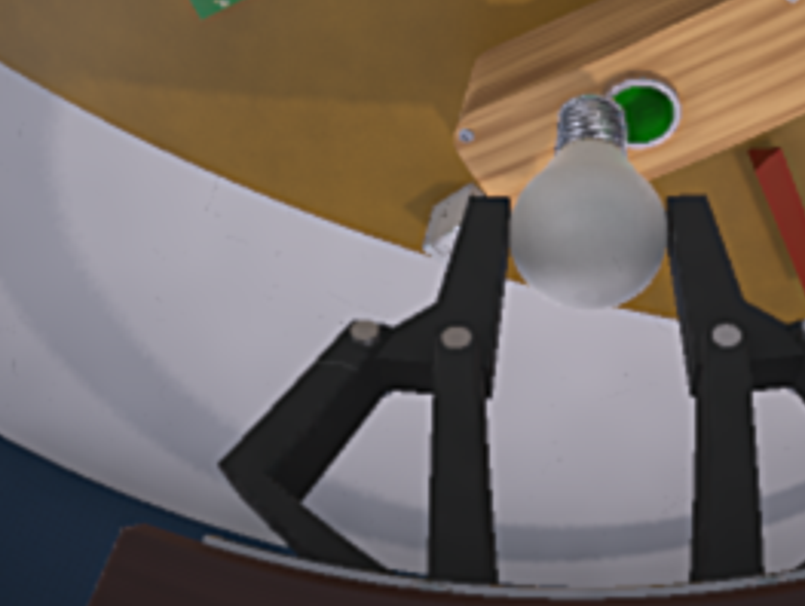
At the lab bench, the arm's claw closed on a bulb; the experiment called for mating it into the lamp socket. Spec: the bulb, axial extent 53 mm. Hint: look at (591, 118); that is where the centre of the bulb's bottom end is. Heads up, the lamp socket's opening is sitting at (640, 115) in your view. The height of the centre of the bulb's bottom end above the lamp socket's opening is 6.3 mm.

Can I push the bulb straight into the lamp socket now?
No. Tilt the bulb's tail end 3° to the right and 9° toward the viewer, pivoting on its leading end. Shift the bulb 12.2 mm to the right and 4.6 mm away from the viewer. Then guide it straight in.
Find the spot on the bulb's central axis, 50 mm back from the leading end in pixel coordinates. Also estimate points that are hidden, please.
(586, 284)
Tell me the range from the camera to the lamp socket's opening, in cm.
17.9 cm
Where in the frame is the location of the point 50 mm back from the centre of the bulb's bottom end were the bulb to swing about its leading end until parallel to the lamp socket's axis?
(596, 258)
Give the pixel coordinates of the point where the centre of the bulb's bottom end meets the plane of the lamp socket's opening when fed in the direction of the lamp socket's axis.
(591, 105)
